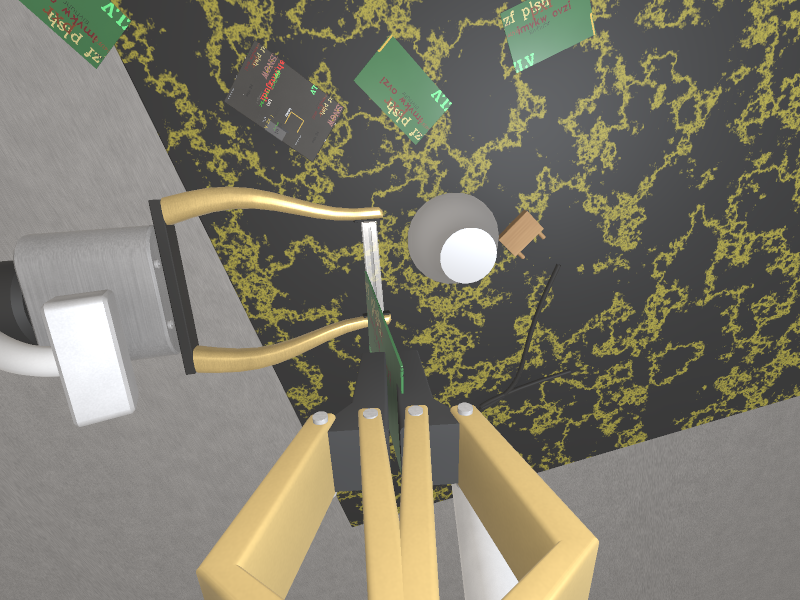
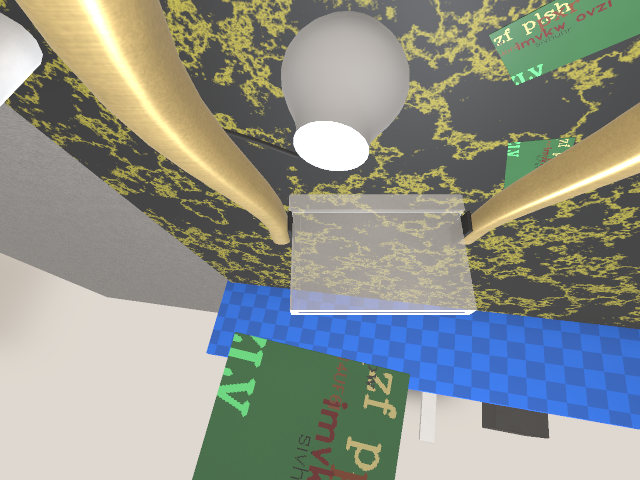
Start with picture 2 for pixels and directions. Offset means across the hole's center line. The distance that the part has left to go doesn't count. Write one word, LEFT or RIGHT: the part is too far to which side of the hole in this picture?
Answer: LEFT

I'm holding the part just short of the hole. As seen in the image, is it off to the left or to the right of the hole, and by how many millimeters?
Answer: To the left, 19 mm

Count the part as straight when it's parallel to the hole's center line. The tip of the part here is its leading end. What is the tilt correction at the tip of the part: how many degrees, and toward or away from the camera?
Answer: 6° away from the camera

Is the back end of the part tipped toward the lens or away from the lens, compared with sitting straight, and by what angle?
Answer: Away from the lens, 6°

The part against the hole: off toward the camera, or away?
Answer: toward the camera

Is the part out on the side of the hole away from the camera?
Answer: No

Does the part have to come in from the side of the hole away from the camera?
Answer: No

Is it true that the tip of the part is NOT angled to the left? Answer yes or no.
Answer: yes
